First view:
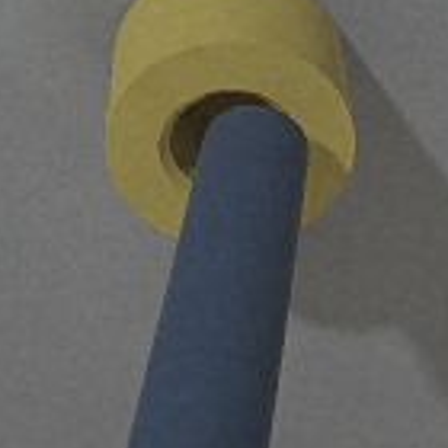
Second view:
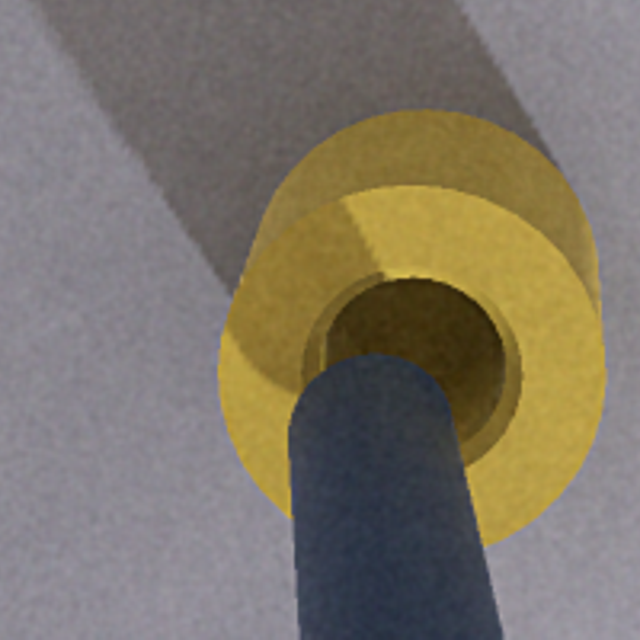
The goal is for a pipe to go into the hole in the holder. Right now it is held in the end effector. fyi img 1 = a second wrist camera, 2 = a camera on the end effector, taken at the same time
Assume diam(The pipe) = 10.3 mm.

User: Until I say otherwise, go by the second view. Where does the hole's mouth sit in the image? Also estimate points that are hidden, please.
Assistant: (412, 374)
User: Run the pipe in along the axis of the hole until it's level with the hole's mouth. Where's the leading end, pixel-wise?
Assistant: (375, 410)
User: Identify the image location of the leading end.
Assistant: (370, 434)
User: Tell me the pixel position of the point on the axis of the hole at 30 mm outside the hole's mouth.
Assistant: (378, 616)
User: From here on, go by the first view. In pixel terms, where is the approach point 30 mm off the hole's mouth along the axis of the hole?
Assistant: (235, 356)
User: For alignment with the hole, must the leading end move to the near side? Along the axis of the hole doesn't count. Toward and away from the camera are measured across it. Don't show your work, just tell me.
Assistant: no
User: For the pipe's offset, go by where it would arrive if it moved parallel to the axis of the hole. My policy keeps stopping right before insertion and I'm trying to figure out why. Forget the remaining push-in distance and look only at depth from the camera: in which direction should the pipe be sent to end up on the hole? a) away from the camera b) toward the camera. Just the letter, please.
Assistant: a
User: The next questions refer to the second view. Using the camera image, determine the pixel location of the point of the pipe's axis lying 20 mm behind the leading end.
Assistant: (394, 592)
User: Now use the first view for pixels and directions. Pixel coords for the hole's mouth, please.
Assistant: (230, 149)
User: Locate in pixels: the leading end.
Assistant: (255, 149)
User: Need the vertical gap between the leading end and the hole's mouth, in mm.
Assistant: 4 mm
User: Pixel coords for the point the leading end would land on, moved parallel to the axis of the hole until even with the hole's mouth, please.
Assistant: (254, 129)
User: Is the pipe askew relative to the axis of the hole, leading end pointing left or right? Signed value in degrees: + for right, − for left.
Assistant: 7.8
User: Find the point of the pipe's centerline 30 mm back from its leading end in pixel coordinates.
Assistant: (214, 364)
